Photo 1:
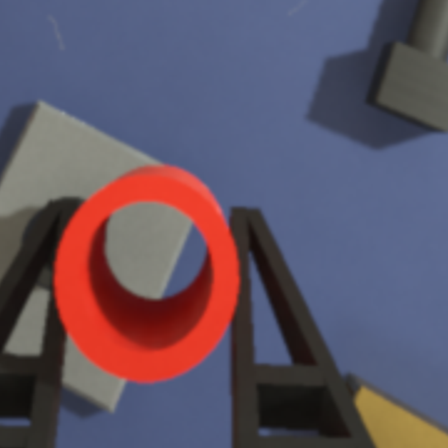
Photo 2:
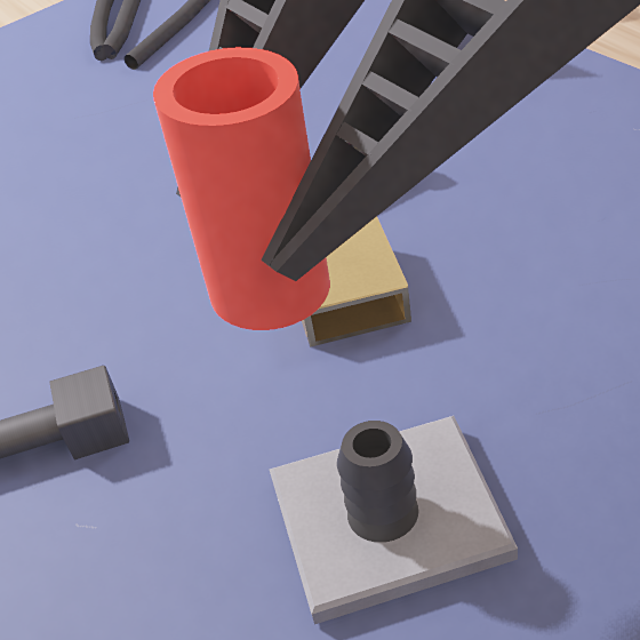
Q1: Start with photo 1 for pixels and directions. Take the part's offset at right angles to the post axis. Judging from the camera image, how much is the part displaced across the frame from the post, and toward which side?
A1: 15 mm toward the right

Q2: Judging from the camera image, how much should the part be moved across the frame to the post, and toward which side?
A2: 15 mm toward the left

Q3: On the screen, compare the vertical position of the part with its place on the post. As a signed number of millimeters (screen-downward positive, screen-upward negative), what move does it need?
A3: +4 mm

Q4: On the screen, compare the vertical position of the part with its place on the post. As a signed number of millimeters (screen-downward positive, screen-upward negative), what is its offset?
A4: -4 mm

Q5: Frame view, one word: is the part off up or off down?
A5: up
